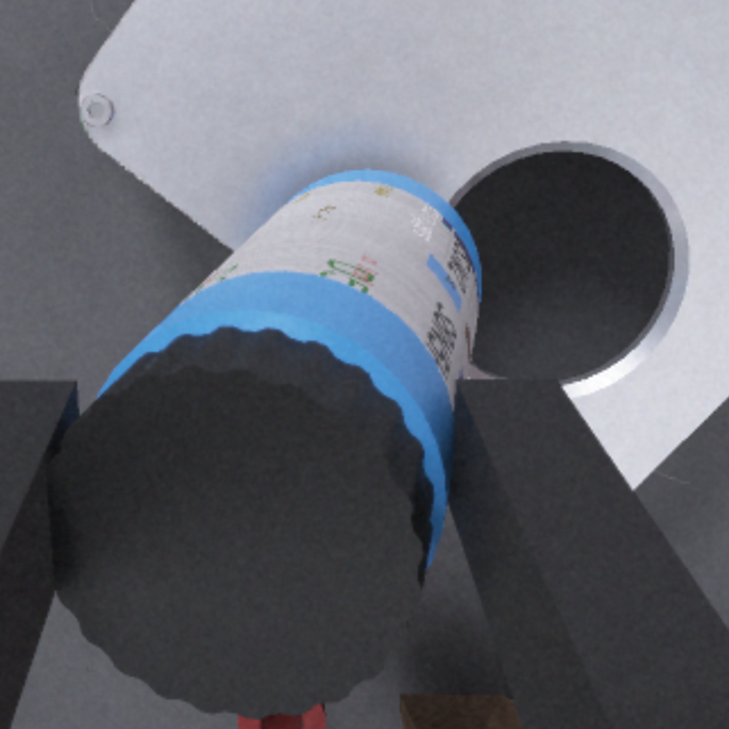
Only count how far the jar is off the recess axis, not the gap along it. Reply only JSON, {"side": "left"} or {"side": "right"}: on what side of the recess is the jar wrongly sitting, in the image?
{"side": "left"}

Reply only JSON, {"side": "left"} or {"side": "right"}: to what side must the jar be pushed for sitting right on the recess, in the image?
{"side": "right"}

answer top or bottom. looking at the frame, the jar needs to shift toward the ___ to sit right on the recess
bottom

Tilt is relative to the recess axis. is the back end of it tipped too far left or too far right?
left
